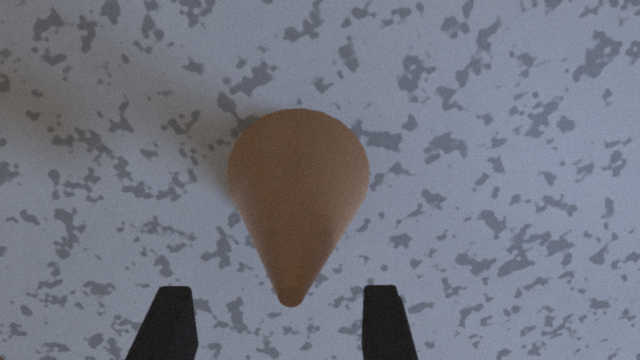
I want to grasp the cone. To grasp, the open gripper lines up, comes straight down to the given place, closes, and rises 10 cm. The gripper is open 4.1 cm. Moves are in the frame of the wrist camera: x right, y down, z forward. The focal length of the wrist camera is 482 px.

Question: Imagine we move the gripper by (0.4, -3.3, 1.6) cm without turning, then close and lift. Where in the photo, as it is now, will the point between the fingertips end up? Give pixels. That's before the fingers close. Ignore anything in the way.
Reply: (298, 183)

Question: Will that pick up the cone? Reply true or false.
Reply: false

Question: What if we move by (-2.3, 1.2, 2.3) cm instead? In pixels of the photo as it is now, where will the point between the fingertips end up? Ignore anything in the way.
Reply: (207, 336)

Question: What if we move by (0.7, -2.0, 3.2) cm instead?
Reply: (310, 224)

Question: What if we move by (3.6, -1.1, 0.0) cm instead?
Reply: (424, 272)

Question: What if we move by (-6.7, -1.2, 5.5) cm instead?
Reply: (107, 238)

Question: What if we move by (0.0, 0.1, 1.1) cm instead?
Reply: (283, 307)
